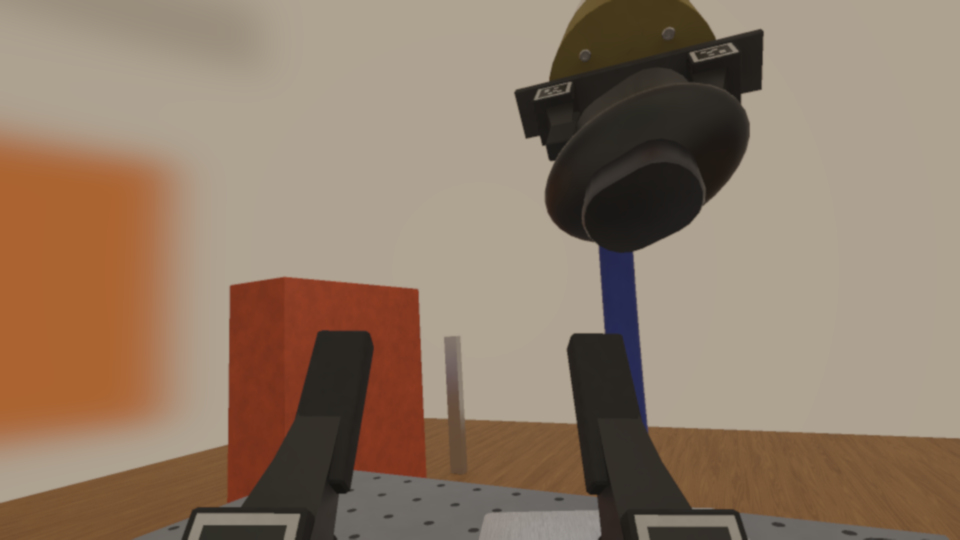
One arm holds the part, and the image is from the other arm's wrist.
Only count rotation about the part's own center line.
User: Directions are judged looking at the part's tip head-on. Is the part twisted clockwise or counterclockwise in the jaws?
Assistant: counterclockwise
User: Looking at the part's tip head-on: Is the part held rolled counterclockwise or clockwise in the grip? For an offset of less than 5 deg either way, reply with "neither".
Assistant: counterclockwise
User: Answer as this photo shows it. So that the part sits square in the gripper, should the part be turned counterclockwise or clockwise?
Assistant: clockwise
